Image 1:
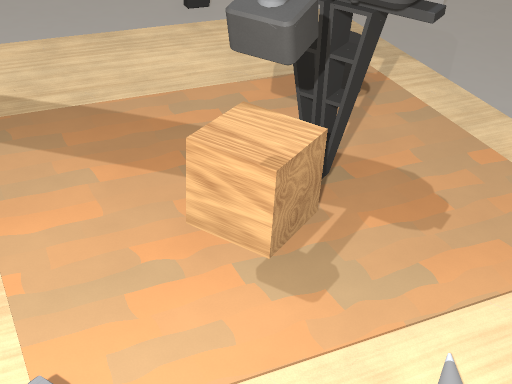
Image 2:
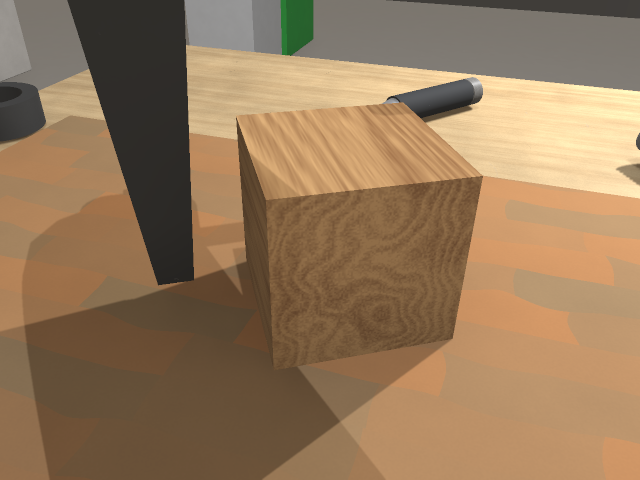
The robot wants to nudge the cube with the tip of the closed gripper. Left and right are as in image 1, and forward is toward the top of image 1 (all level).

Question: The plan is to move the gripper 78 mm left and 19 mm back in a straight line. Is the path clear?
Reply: No.
